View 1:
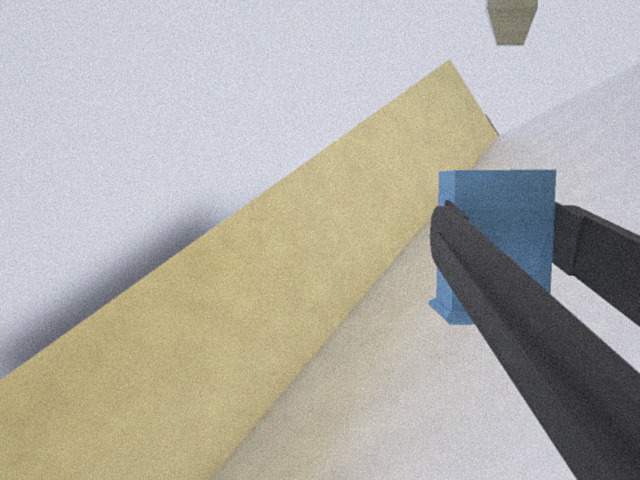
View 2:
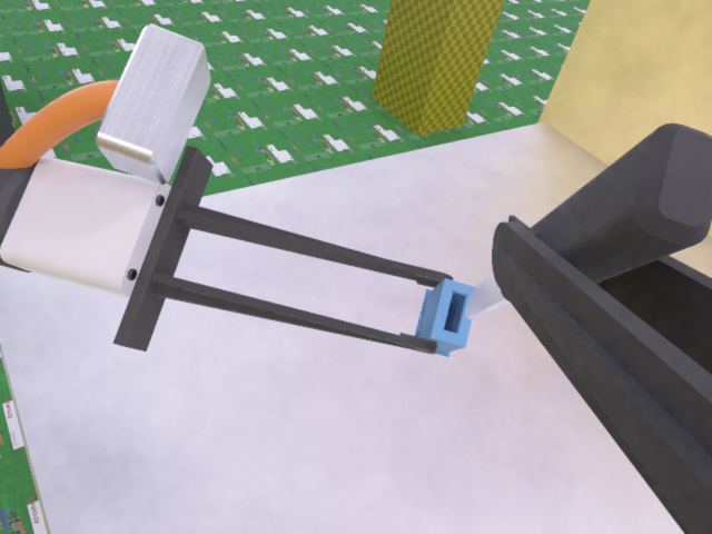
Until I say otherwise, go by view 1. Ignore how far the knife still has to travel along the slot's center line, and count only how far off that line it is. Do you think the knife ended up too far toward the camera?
Yes

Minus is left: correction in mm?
-2.4 mm

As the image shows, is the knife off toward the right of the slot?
Yes

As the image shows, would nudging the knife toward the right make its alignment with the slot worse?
Yes
